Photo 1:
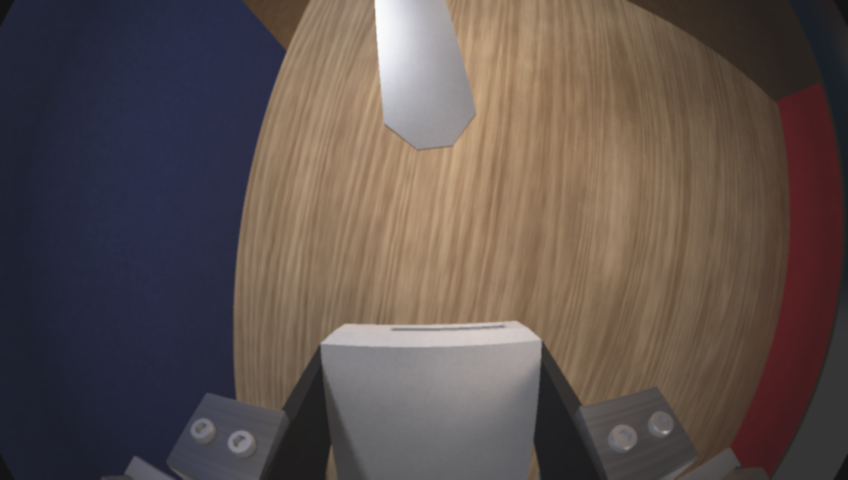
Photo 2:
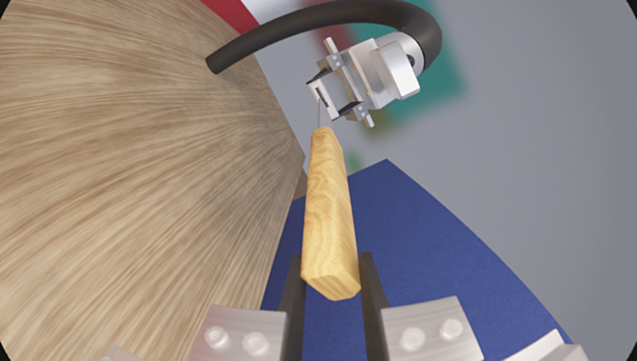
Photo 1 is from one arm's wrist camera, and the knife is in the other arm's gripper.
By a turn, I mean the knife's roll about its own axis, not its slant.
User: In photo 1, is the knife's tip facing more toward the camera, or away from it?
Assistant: toward

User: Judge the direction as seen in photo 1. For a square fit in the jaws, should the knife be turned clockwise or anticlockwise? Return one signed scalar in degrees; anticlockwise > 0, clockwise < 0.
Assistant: +24

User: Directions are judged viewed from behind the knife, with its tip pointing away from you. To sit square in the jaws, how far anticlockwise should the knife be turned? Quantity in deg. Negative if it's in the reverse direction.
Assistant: -24
